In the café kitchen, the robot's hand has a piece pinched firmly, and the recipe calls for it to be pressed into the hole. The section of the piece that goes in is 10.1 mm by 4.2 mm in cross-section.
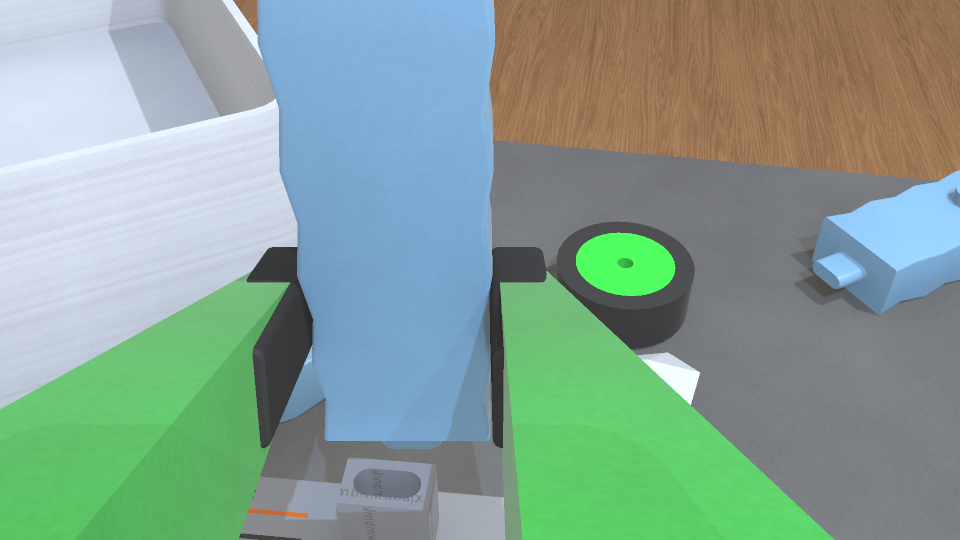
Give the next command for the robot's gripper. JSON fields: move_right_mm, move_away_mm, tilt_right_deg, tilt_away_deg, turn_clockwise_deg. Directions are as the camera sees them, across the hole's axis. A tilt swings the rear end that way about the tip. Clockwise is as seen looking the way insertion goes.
{"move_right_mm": -4.9, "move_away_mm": -1.5, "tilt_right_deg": 0, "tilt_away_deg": 0, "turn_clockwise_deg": 6}
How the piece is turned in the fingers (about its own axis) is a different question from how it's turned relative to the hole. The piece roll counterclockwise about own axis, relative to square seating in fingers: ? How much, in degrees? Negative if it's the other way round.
0
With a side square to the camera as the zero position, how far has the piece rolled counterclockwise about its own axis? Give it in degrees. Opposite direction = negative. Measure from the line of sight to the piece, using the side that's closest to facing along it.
-6
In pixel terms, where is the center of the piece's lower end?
x=412, y=439
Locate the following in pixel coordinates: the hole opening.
x=387, y=483
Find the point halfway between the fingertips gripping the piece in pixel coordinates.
x=405, y=285
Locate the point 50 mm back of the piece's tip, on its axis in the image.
x=394, y=191
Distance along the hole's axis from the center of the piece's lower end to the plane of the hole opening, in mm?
9 mm
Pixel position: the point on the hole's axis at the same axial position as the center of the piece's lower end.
x=383, y=449
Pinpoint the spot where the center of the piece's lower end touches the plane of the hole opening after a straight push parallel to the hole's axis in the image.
x=415, y=472
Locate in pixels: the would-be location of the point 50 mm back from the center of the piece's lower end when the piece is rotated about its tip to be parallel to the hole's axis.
x=394, y=191
